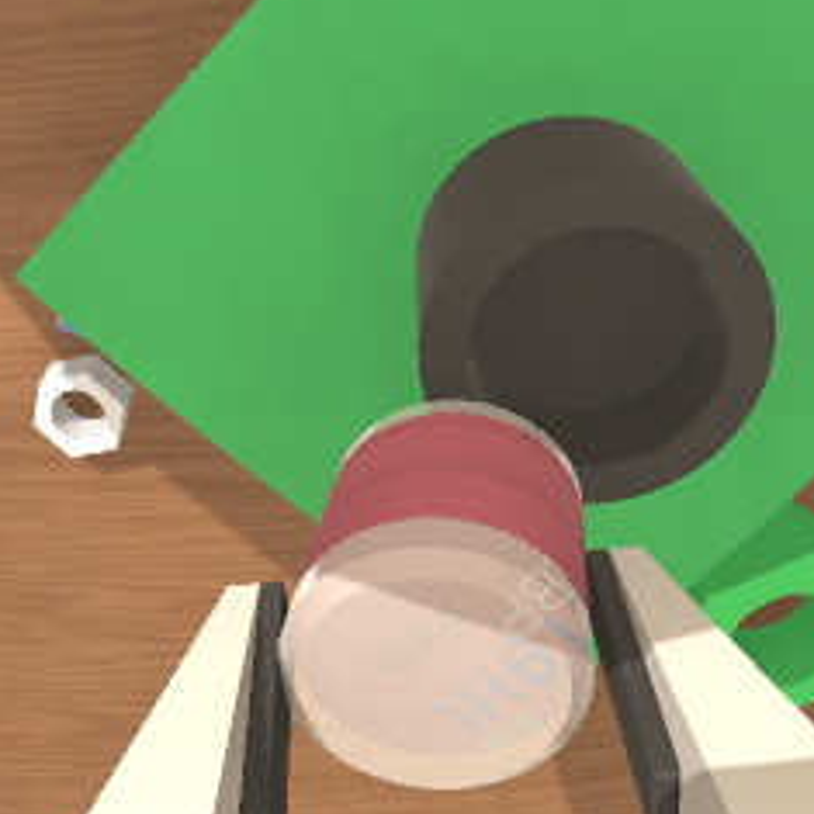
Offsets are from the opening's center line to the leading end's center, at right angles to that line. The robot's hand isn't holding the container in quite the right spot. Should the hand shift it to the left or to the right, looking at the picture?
It should shift it to the right.
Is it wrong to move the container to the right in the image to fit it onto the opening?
No
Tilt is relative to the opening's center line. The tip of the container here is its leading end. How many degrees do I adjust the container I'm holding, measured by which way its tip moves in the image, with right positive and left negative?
-5°
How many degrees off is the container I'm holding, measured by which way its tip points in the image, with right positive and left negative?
5°
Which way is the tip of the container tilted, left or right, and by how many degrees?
Right, 5 degrees
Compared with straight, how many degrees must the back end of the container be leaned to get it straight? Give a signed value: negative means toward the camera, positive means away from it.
+5°
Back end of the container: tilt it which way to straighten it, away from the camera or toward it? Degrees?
Away from the camera, 5°
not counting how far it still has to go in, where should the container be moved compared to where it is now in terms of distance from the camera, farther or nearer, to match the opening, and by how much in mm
nearer, 11.5 mm
